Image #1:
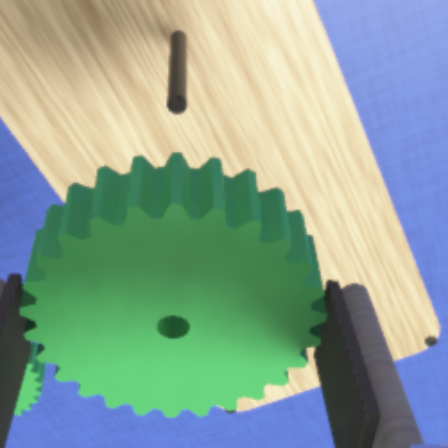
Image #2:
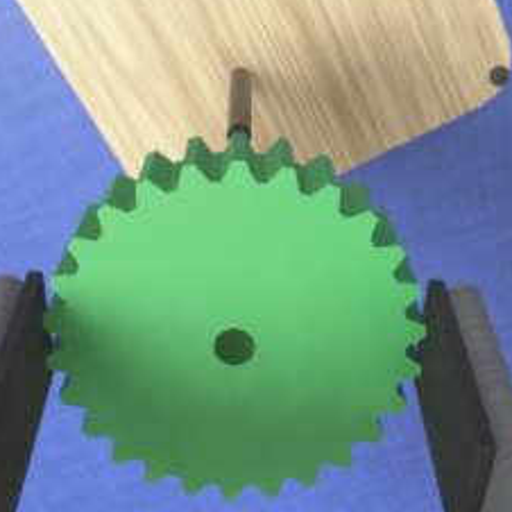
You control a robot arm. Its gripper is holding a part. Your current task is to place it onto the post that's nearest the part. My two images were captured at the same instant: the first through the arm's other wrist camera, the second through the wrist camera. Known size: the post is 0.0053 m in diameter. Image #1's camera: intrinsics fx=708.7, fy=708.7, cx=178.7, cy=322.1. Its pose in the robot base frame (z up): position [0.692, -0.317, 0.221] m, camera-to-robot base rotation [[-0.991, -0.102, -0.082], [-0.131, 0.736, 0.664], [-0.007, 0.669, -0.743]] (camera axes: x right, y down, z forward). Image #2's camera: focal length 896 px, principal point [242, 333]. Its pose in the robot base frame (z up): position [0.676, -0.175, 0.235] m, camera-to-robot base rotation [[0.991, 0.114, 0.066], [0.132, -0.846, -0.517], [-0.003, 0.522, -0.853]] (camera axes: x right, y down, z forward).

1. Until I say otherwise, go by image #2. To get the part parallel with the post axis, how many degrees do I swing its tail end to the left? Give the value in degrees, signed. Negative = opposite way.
-0.1

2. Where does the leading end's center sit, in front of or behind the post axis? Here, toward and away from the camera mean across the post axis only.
behind

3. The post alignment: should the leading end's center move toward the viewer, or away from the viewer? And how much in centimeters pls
toward, 0.09 cm

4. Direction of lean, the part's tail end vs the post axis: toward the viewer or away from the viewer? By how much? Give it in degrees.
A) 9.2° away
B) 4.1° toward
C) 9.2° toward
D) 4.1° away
B

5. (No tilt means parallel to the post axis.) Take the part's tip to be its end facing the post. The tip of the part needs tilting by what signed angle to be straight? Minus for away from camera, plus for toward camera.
+4.1°

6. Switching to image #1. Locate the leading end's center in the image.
[174, 274]

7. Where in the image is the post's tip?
[177, 106]

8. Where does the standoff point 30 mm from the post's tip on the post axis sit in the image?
[175, 167]

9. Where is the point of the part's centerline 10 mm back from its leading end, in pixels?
[173, 314]

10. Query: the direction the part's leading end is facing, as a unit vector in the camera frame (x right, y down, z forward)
[0.01, -0.72, 0.69]

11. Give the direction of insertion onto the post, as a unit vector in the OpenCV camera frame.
[0.01, -0.67, 0.74]

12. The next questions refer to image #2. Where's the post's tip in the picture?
[239, 137]

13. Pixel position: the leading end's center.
[235, 304]

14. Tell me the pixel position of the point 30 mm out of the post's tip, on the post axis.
[238, 193]

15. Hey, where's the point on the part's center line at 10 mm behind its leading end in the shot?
[234, 336]

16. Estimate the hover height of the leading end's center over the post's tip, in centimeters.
6.95 cm

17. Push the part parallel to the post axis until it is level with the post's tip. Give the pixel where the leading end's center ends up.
[238, 141]

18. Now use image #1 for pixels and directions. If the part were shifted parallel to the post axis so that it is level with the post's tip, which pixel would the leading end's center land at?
[177, 103]
